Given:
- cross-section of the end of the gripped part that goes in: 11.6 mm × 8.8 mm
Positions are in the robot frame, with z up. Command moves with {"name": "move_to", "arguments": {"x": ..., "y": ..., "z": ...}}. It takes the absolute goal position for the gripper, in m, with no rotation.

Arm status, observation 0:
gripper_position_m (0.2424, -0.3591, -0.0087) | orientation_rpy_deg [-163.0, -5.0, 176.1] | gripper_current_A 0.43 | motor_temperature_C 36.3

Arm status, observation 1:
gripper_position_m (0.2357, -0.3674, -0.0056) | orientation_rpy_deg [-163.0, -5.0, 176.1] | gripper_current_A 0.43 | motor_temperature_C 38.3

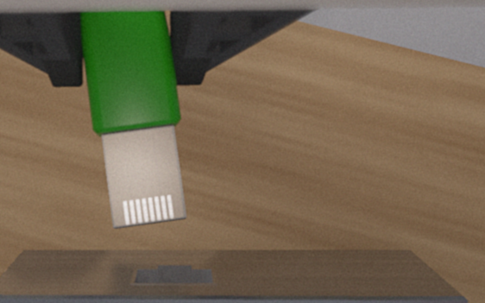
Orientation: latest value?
[-163.0, -5.0, 176.1]
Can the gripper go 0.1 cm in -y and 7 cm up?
{"name": "move_to", "arguments": {"x": 0.2357, "y": -0.3684, "z": 0.0644}}
